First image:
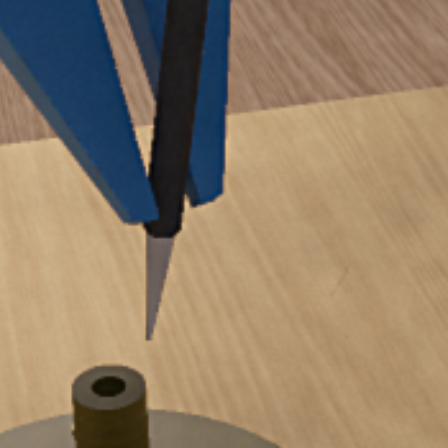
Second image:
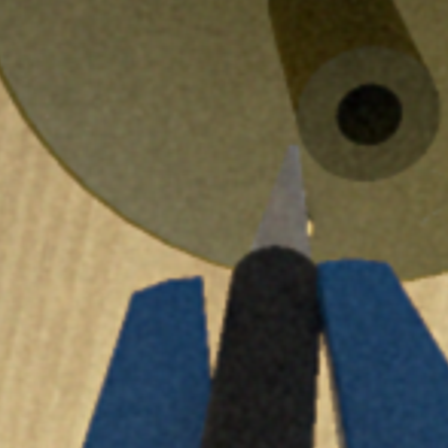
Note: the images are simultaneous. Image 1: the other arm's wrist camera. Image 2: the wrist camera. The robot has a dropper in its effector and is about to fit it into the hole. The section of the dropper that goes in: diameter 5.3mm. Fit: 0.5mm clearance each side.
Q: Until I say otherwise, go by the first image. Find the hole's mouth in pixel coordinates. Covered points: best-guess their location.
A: (108, 386)

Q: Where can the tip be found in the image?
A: (148, 339)

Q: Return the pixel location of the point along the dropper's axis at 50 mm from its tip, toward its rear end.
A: (178, 81)

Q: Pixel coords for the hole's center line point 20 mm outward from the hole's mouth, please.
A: (102, 292)

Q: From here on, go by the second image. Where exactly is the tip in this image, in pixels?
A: (293, 150)

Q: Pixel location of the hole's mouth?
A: (369, 114)

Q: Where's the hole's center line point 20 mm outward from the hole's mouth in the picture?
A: (408, 217)

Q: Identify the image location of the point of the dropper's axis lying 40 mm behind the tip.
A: (258, 439)

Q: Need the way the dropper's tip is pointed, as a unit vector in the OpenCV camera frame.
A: [0.05, -0.24, 0.97]

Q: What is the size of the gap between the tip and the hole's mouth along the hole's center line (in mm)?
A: 8 mm

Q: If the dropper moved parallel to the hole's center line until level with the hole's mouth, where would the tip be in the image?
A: (284, 112)

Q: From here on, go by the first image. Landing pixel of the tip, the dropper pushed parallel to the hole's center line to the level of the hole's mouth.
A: (150, 376)

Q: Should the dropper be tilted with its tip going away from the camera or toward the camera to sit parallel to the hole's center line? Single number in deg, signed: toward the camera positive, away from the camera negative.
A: -4

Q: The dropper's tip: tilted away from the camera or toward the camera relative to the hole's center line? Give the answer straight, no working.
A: toward

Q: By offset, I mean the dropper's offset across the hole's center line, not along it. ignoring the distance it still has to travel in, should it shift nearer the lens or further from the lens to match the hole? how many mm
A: nearer the lens, 2 mm

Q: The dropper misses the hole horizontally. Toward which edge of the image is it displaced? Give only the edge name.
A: right

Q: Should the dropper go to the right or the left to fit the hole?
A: It should go to the left.

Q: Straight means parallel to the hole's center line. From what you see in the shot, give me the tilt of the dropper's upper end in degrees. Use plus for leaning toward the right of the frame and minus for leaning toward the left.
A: 8°

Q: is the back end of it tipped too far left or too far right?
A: right

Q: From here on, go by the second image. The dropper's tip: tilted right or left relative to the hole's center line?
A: right

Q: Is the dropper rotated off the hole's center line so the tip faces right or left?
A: right

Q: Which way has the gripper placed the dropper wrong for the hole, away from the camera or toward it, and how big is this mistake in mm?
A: Toward the camera, 3 mm.

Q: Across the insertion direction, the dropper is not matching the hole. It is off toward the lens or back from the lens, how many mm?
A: Toward the lens, 3 mm.
